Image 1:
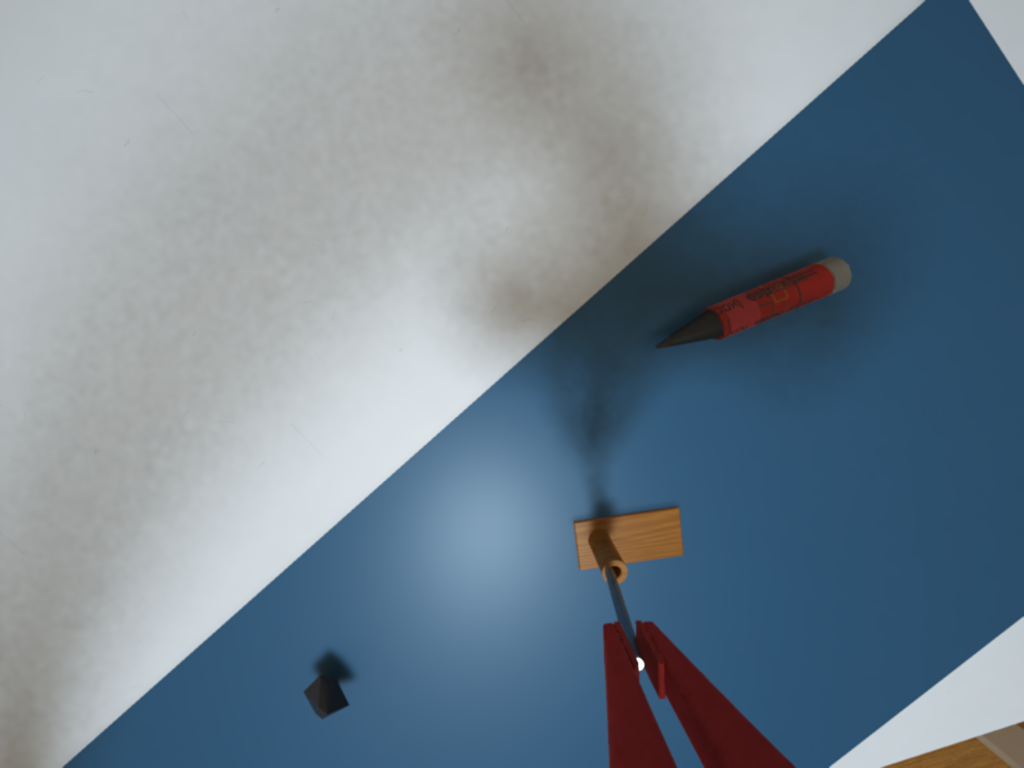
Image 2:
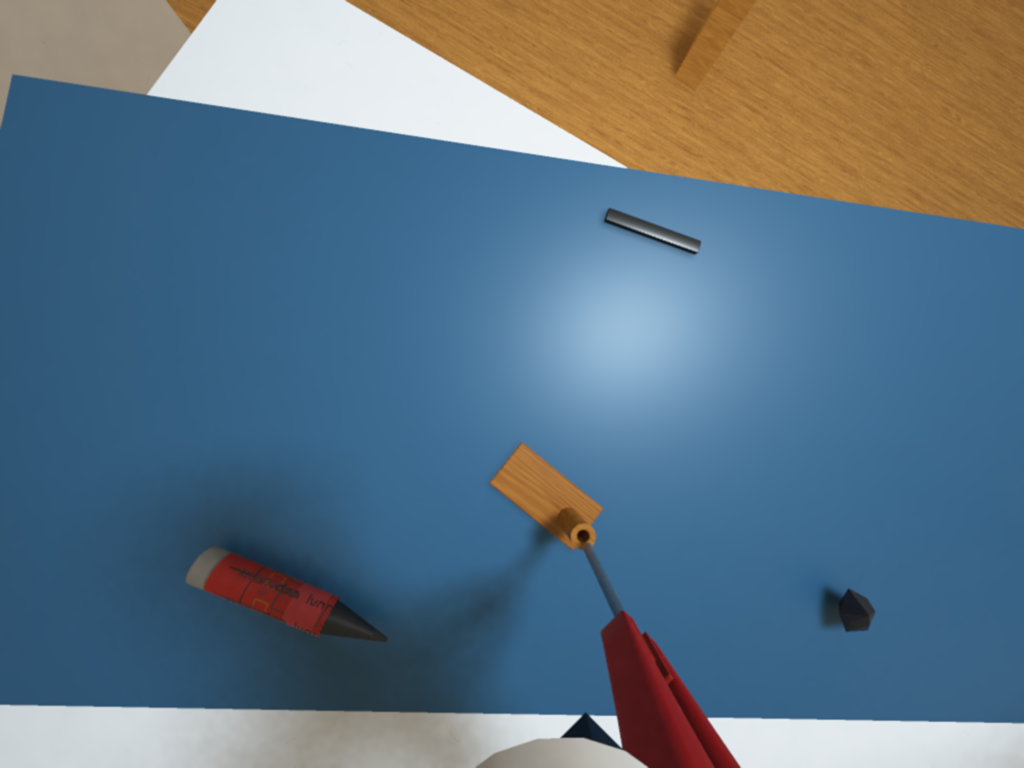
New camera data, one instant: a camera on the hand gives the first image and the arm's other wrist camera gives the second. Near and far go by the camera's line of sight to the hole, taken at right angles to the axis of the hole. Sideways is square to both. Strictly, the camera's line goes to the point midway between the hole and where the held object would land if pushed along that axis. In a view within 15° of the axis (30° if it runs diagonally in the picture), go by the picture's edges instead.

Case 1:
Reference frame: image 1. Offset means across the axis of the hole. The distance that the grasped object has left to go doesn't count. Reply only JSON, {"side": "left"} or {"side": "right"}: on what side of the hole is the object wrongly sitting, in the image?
{"side": "left"}
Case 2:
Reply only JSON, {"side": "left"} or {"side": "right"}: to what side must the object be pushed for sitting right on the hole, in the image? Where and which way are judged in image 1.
{"side": "right"}
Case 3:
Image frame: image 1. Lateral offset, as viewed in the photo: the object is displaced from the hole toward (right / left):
Left
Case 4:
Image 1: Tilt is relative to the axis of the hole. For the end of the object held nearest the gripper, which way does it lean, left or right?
left
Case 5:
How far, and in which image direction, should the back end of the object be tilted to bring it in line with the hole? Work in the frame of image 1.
4° to the right
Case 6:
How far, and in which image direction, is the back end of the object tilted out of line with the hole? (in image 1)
4° to the left
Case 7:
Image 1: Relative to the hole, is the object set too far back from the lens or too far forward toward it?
Too far forward toward the lens, 3 mm.
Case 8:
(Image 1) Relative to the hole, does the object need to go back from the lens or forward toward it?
Back from the lens, 3 mm.
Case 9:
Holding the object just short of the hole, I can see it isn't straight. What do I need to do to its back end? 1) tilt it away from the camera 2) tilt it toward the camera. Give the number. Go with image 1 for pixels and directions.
1
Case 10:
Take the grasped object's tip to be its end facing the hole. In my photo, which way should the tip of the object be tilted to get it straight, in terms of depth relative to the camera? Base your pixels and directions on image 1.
Toward the camera
